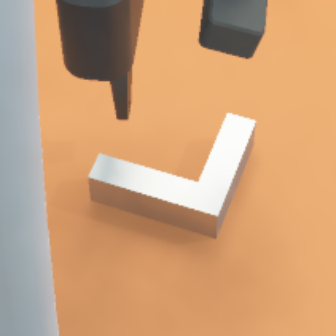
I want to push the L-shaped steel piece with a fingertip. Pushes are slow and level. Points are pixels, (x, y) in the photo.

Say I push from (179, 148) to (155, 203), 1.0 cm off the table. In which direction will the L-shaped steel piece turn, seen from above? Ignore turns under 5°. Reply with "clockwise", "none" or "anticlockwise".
anticlockwise
